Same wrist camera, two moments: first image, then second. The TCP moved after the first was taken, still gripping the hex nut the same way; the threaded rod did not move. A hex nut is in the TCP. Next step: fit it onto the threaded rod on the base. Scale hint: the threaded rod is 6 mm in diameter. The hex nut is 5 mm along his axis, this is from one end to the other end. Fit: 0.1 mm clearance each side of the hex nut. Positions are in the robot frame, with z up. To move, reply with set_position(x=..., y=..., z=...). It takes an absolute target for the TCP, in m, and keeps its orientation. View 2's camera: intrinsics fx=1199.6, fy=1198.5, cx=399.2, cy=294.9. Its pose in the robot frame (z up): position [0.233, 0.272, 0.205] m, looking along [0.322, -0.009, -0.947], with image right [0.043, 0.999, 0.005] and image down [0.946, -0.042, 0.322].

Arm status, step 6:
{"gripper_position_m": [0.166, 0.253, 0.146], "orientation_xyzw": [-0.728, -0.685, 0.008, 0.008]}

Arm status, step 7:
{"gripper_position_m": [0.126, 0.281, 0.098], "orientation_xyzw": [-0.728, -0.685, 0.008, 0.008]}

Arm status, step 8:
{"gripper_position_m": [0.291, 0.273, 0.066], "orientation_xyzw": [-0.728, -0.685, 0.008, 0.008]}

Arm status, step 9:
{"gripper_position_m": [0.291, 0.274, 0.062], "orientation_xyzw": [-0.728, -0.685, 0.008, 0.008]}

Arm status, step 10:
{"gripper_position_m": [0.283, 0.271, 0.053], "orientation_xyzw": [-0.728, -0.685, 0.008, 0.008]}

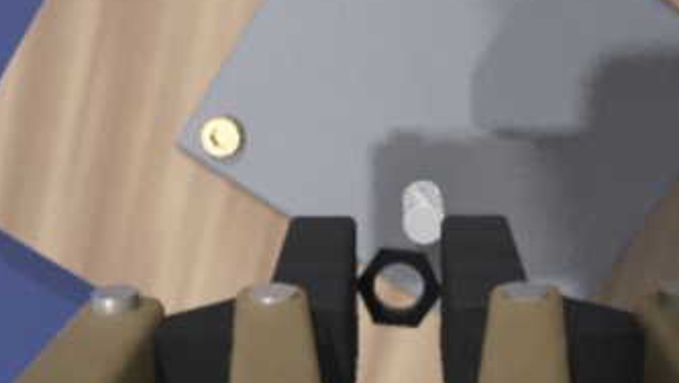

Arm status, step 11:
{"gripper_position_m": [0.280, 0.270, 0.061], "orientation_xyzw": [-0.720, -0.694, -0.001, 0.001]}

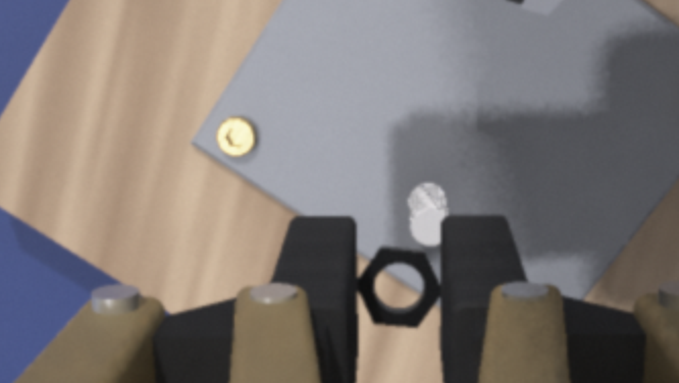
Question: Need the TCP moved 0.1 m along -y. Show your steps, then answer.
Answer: Now at [0.280, 0.270, 0.061]
Move by [0.000, -0.100, 0.000]
x: 0.280 + 0.000 = 0.280
y: 0.270 - 0.100 = 0.170
z: 0.061 + 0.000 = 0.061
So: set_position(x=0.280, y=0.170, z=0.061)
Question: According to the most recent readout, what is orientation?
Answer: [-0.720, -0.694, -0.001, 0.001]
